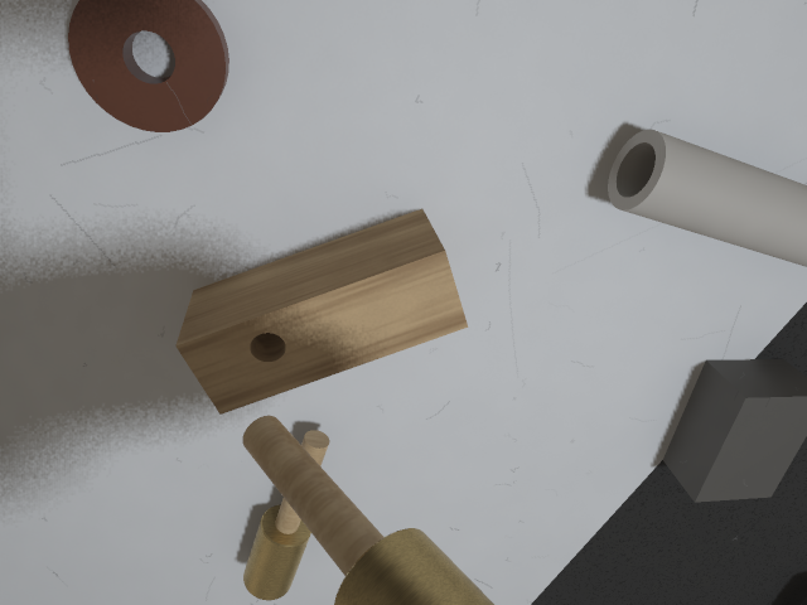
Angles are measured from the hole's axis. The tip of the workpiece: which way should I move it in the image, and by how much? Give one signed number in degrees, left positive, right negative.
-29°
